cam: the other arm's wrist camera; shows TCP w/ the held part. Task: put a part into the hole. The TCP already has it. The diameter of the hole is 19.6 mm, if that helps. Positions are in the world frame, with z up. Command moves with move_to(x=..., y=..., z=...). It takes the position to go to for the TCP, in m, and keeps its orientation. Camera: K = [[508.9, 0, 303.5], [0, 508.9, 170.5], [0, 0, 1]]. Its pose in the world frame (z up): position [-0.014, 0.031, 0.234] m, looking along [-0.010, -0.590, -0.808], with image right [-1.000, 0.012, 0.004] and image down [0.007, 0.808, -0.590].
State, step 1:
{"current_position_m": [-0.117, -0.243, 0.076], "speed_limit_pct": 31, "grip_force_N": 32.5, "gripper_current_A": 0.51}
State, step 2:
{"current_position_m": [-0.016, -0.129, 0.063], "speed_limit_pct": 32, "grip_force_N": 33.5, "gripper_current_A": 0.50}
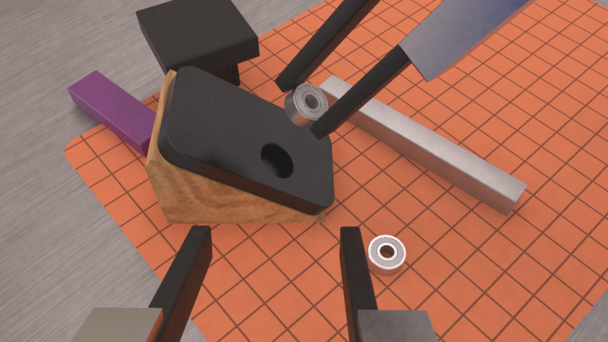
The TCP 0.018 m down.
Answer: move_to(x=-0.016, y=-0.129, z=0.045)

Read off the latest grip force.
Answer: 33.5 N

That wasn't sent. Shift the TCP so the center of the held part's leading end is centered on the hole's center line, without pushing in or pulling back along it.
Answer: move_to(x=-0.022, y=-0.122, z=0.058)
